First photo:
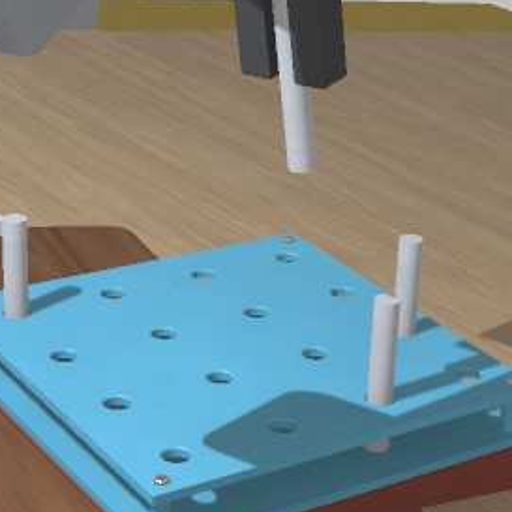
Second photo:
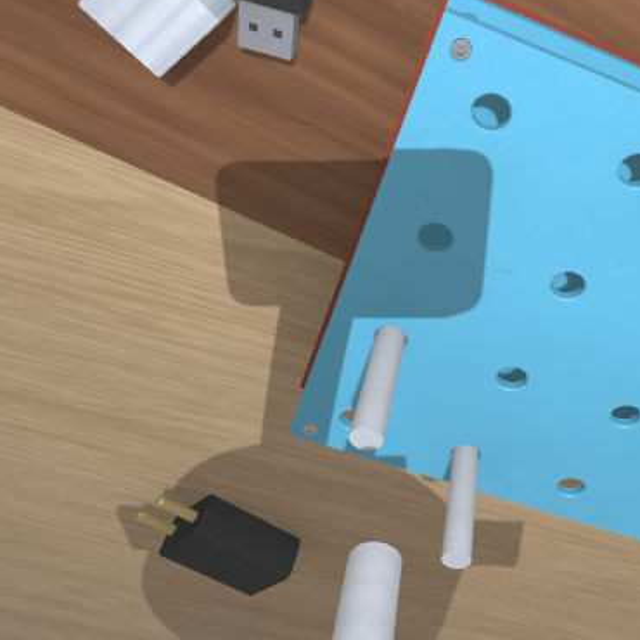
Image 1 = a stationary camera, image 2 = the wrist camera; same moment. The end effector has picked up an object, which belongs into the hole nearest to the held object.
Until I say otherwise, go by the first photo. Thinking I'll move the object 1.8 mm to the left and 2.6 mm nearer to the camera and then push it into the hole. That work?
Not yet. Tilt the object's tail end 8 deg to the right and 5 deg further from the camera, pivoting on its leading end. Then make that move, and slide it straight in.
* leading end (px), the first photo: (302, 166)
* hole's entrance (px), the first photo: (282, 425)
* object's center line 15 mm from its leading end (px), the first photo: (297, 113)
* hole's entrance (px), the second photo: (435, 238)
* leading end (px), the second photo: (375, 561)
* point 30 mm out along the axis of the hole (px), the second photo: (417, 325)
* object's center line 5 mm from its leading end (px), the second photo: (370, 593)
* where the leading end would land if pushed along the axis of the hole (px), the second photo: (435, 250)
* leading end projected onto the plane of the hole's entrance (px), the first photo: (289, 421)
